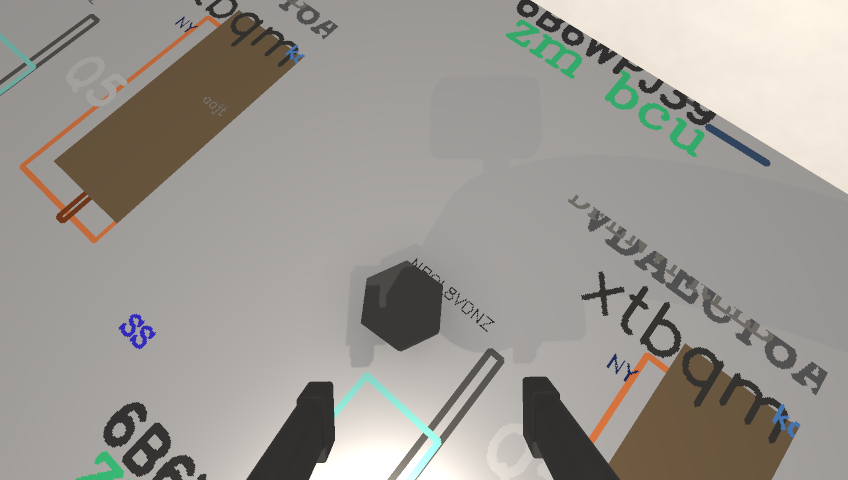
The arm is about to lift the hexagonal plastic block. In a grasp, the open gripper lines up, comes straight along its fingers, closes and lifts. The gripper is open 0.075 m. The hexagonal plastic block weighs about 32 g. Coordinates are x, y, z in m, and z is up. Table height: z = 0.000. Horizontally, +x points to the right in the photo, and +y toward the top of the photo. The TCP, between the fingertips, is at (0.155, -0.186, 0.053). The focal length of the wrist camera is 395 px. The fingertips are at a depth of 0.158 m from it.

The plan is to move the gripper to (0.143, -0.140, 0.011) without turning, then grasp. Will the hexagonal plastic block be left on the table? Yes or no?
No
